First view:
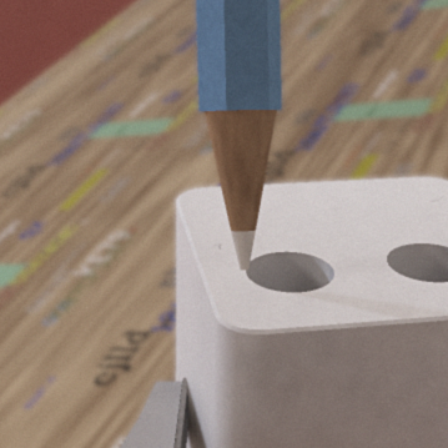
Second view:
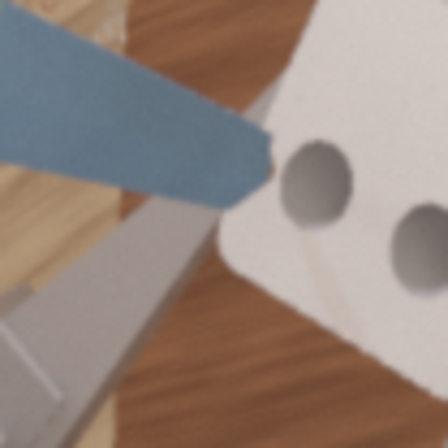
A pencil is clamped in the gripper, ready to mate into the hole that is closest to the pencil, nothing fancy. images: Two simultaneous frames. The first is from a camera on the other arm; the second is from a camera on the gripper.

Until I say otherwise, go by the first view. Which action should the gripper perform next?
Tilt the pencil's tail end 3° to the right and 21° toward the viewer, pivoting on its leading end. Shift the pencil 4.7 mm to the right and 2.1 mm away from the viewer. Then push it straight in.
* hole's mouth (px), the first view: x=290, y=271
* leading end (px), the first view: x=244, y=269
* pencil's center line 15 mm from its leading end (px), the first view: x=241, y=122
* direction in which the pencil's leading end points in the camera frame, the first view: [0.02, 0.99, 0.10]
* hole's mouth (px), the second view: x=316, y=185
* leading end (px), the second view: x=272, y=175
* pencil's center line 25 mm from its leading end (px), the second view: x=210, y=153
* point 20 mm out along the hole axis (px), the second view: x=231, y=247
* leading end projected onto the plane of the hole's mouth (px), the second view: x=276, y=173
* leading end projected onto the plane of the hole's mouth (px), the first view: x=243, y=278
